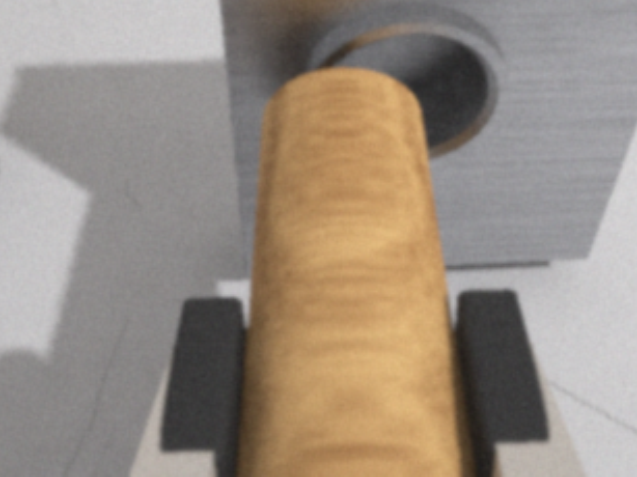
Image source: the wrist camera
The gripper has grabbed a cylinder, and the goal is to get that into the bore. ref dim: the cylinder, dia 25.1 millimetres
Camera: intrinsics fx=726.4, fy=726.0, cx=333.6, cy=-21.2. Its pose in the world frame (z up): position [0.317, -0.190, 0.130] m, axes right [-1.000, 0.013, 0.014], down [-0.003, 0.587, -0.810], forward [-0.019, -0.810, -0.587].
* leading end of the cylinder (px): (341, 123)
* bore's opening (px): (407, 103)
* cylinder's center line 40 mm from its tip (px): (352, 395)
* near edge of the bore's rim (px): (401, 41)
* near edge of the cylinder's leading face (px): (331, 68)
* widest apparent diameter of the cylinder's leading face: 159 px
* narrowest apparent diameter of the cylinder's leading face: 104 px
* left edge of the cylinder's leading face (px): (263, 131)
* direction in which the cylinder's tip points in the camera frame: [-0.02, -0.62, 0.78]
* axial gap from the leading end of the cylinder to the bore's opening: 2.6 mm
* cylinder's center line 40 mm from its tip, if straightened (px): (365, 388)
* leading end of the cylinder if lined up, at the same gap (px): (409, 115)
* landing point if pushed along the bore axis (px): (340, 111)

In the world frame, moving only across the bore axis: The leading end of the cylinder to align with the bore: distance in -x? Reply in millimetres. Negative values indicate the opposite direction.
10.7

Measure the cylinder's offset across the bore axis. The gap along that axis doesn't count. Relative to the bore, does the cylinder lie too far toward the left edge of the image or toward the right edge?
It lies too far toward the left edge.

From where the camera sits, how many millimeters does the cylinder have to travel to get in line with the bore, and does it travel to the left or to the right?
10.8 mm, to the right

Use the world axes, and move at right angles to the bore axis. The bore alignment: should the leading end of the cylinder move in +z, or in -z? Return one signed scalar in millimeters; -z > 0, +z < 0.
-1.3

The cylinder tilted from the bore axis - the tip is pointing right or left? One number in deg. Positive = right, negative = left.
2.4

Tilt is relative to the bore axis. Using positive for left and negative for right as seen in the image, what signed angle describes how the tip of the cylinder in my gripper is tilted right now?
-2.4°

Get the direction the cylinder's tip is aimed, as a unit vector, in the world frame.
[0.01, -1.00, 0.04]

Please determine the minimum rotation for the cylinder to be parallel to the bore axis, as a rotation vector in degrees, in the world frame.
[3, 0, 2]

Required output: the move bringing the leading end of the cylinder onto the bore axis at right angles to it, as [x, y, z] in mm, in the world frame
[-10.7, -0.5, 1.3]

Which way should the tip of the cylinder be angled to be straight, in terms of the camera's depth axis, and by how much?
Away from the camera, 2.2°

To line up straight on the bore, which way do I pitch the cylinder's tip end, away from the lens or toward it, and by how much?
Away from the lens, 2.2°
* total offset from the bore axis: 10.8 mm
